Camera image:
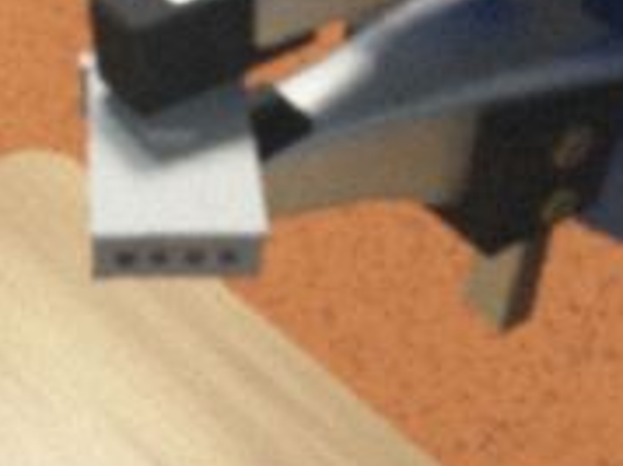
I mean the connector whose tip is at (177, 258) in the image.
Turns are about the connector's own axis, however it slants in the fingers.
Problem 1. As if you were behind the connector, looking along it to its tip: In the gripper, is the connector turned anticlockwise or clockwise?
anticlockwise
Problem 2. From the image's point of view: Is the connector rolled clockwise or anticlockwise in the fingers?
clockwise
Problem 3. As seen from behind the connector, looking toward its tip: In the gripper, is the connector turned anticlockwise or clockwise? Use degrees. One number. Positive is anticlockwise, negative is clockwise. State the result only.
6.1
